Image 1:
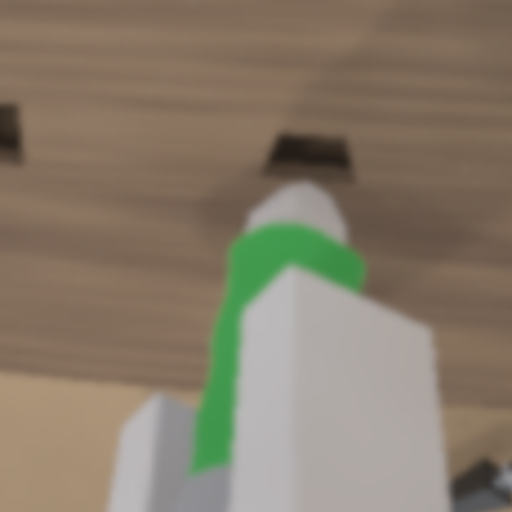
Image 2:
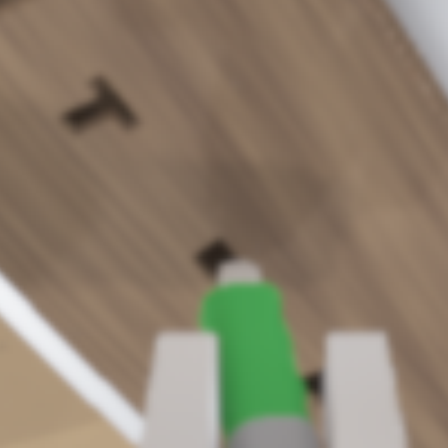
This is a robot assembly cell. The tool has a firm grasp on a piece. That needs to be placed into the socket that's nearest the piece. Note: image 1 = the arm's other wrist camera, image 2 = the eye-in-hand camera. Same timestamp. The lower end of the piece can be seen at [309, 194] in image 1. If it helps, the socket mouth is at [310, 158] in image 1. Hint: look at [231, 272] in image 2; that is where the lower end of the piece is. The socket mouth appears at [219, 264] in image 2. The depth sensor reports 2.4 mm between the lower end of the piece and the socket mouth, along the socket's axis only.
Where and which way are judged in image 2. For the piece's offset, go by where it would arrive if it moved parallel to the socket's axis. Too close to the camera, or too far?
Too close.
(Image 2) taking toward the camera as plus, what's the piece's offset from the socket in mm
+1 mm
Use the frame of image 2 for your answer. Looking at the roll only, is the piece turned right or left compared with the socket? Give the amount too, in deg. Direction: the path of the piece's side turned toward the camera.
right, 37 deg
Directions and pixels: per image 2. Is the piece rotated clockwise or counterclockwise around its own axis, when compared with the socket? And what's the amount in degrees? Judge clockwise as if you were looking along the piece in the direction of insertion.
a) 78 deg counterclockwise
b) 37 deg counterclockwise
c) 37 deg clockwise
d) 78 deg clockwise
c
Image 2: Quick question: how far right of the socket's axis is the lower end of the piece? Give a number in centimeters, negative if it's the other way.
0.1
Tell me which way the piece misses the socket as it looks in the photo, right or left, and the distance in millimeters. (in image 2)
Right, 1 millimeter
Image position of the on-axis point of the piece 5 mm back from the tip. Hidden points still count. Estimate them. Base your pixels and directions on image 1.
[300, 245]
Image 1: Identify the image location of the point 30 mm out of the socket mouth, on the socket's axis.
[299, 470]
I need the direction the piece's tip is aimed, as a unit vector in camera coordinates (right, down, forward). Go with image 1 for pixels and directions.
[0.12, -0.72, 0.68]
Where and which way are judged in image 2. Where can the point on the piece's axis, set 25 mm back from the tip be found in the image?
[267, 430]
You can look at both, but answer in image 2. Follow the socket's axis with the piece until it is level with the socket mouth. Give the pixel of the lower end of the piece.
[231, 258]
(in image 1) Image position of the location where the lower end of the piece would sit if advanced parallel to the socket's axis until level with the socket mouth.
[309, 174]
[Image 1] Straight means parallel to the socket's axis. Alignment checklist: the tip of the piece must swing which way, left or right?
left
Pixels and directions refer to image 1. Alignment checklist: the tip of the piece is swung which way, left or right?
right
